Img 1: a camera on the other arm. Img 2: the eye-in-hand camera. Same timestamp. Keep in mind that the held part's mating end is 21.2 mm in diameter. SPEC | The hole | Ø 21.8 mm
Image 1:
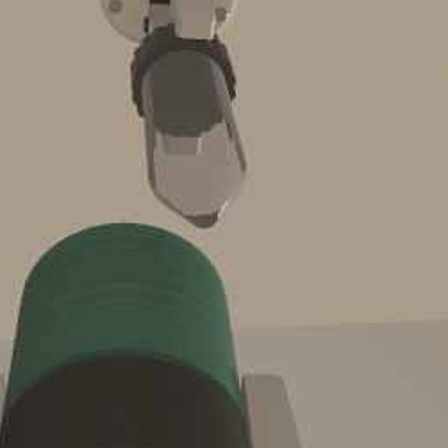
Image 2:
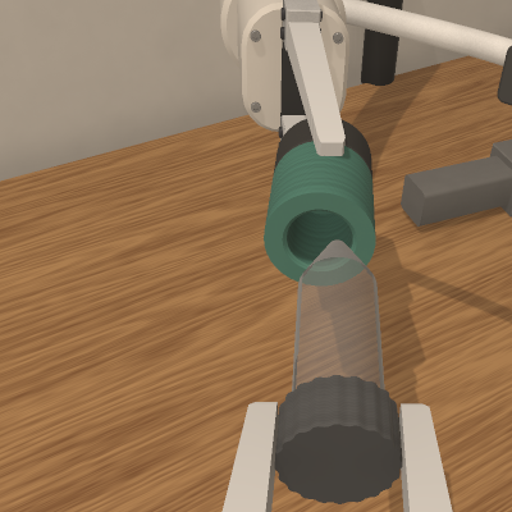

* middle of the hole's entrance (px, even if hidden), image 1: (124, 312)
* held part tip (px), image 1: (204, 217)
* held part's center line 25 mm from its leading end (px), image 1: (195, 160)
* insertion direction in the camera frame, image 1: [0.02, 0.52, -0.86]
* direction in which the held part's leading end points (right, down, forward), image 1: [0.03, 0.53, -0.85]
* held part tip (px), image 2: (337, 247)
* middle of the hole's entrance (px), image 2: (319, 241)
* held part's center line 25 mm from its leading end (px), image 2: (337, 303)
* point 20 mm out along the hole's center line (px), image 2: (317, 278)
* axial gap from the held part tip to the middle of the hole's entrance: 26 mm
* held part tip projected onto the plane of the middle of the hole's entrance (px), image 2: (338, 200)
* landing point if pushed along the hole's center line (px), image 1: (214, 289)
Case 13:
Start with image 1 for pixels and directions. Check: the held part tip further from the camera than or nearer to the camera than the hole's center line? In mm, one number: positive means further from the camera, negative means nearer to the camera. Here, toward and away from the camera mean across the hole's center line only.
-4
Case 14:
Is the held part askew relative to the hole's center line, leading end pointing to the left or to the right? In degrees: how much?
right, 0.9°
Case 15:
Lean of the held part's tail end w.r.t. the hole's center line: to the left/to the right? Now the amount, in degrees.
left, 0.9°
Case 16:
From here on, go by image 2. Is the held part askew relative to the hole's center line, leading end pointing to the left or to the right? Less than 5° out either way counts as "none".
none
